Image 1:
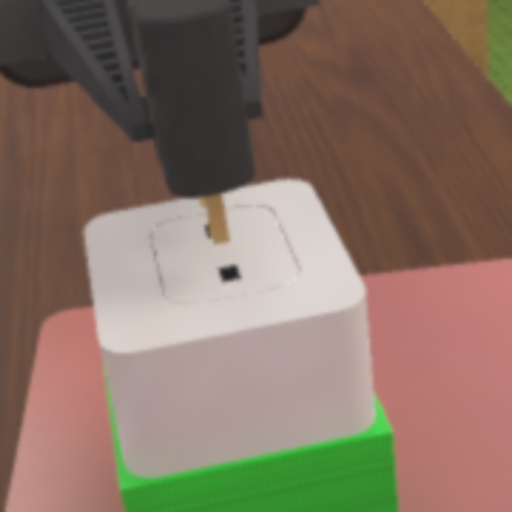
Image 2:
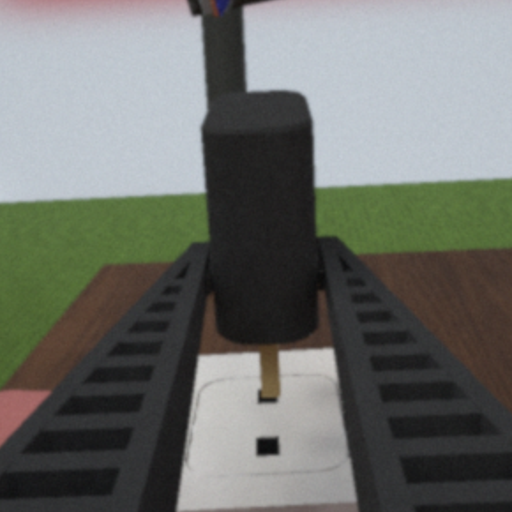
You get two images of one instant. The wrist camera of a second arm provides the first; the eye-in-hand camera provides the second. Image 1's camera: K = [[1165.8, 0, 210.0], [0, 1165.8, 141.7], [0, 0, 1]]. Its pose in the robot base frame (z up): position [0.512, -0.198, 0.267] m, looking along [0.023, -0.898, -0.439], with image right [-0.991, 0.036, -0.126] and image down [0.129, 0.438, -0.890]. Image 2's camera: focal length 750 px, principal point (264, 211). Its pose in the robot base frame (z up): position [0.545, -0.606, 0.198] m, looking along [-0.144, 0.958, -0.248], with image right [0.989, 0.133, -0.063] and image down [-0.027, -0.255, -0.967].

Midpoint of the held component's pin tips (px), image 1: (213, 219)
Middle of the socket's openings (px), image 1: (222, 251)
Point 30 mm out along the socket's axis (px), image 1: (207, 147)
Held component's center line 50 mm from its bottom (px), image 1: (181, 29)
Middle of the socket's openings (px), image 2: (267, 419)
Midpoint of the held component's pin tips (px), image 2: (271, 364)
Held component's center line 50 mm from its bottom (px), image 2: (259, 150)
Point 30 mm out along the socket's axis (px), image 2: (259, 295)
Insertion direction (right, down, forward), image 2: [0.06, 0.97, 0.25]
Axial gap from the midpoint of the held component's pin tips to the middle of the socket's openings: 12 mm
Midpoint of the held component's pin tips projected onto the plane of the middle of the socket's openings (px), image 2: (274, 411)
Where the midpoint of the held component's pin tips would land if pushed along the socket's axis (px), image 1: (218, 259)
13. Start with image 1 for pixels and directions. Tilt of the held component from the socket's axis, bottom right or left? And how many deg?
Right, 1 degree
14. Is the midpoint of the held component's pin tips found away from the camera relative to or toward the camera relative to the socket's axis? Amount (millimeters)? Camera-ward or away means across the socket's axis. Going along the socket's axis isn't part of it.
Toward, 4 mm
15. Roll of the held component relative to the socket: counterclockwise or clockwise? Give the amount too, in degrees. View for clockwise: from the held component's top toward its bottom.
0 degrees
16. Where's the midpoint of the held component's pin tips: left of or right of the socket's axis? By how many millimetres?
Left, 1 mm
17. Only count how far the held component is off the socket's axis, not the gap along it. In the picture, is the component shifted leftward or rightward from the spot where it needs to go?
It's shifted leftward.
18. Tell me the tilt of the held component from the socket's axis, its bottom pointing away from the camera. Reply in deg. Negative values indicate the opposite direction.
-4
